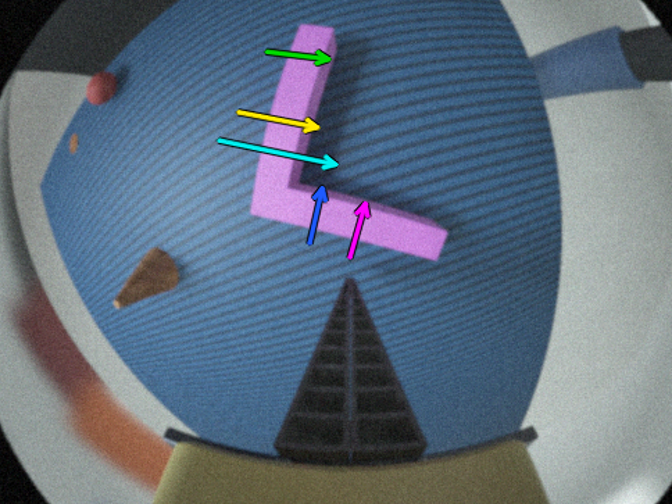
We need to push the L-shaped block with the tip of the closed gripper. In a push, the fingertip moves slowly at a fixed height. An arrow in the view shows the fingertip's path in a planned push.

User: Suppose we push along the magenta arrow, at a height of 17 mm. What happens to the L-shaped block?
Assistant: It slides, and turns counterclockwise by about 15° (seen from above).
